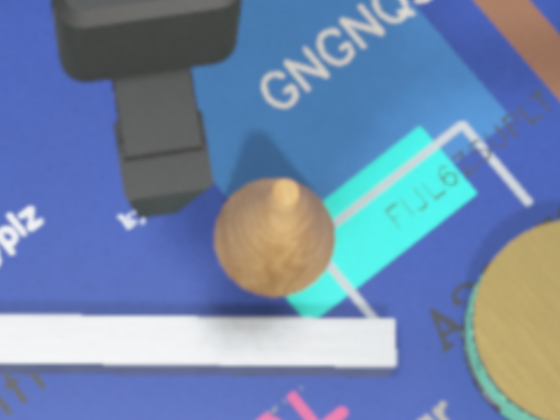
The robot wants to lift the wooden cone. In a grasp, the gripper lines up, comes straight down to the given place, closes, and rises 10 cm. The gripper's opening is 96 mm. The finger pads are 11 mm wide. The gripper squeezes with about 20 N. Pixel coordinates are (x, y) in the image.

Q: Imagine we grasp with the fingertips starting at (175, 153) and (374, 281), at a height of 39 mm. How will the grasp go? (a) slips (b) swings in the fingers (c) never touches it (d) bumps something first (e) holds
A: e
